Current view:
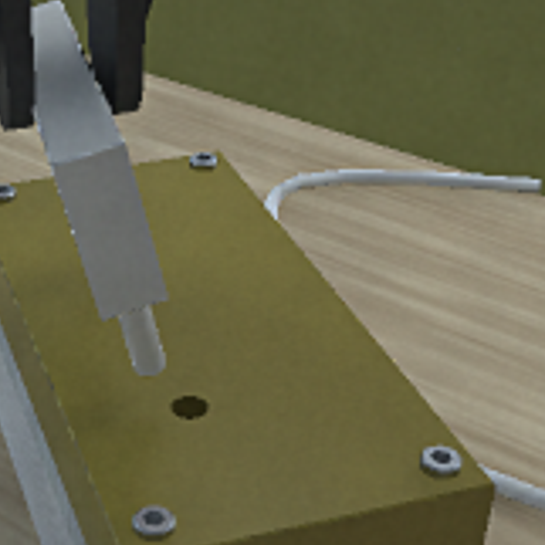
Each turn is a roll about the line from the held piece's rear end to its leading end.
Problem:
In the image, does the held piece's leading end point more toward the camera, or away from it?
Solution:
away
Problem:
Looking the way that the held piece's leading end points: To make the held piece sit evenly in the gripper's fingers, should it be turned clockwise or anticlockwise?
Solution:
anticlockwise
